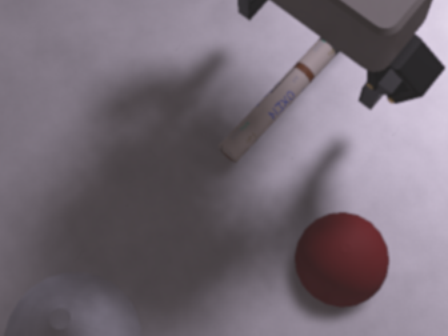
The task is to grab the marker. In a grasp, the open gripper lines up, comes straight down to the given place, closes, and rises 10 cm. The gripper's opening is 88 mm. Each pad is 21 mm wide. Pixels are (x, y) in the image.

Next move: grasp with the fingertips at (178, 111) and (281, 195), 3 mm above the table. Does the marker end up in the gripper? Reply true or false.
true
